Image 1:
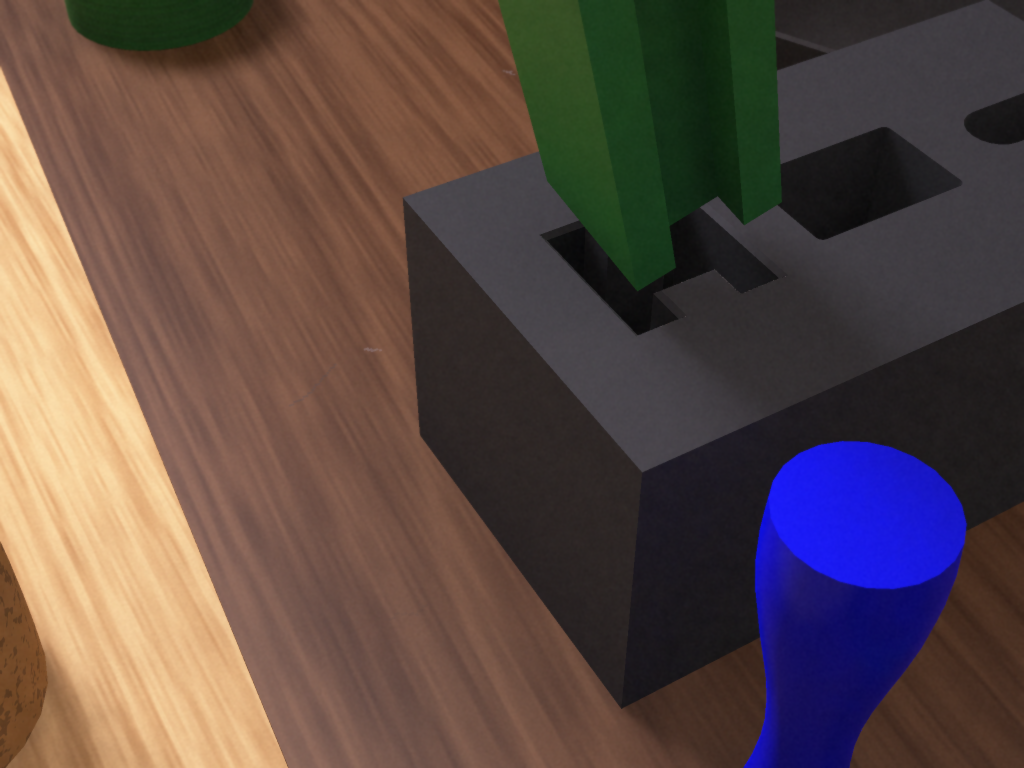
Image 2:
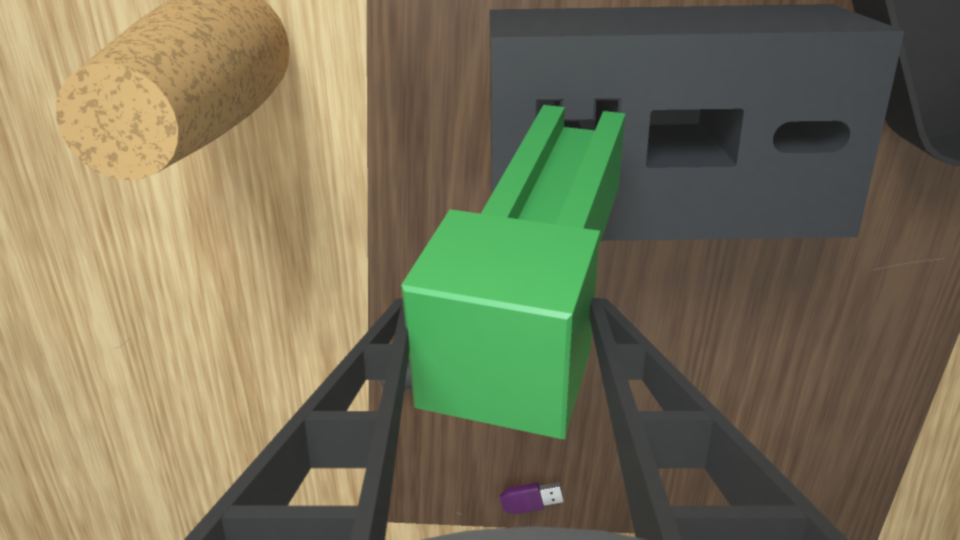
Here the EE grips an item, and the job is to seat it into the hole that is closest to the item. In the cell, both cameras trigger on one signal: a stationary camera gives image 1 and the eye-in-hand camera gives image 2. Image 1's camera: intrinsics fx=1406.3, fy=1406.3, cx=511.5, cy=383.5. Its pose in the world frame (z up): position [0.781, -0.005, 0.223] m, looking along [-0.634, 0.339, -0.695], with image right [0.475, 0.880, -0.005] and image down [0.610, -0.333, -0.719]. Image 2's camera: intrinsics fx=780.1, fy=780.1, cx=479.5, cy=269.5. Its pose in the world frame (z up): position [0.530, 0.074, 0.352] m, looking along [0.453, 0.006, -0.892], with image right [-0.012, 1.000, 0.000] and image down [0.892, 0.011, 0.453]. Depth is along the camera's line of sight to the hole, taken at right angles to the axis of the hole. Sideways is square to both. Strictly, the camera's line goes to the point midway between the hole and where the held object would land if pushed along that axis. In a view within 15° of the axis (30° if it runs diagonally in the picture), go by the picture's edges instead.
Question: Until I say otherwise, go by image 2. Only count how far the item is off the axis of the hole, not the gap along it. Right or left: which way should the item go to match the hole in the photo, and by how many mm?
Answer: Left, 0.8 mm

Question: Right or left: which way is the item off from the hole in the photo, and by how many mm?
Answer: Right, 0.8 mm

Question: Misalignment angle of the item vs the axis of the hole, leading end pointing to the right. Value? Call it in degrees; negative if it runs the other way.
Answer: 19

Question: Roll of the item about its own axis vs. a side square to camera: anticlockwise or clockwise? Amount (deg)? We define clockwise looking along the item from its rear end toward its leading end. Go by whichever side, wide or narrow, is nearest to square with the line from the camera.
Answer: anticlockwise, 18 deg

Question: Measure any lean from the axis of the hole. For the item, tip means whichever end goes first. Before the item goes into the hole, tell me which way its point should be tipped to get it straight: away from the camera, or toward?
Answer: Away

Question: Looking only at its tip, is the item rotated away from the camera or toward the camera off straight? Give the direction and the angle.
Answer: Toward the camera, 2°

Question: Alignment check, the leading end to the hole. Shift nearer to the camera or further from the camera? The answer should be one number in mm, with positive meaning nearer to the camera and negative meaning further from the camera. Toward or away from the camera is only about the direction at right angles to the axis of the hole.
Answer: -1.6

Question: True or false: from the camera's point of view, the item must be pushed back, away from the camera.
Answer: True
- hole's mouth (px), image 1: (661, 254)
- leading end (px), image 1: (661, 191)
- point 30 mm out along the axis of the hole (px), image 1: (674, 111)
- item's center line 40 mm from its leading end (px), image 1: (636, 30)
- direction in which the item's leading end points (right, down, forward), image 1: [0.19, 0.48, 0.86]
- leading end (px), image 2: (581, 146)
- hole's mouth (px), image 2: (577, 140)
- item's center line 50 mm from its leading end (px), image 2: (550, 216)
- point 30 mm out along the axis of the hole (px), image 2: (586, 166)
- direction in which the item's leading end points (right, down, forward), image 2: [0.29, -0.57, 0.77]
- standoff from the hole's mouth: 12.8 mm
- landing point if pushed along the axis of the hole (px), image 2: (577, 136)
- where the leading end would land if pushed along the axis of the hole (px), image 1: (656, 249)

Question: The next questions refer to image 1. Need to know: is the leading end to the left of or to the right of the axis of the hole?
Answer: left

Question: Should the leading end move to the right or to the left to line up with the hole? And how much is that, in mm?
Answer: right, 0.9 mm

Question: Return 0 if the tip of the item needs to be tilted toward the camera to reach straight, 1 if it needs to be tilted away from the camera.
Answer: 0

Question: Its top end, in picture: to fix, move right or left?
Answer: right
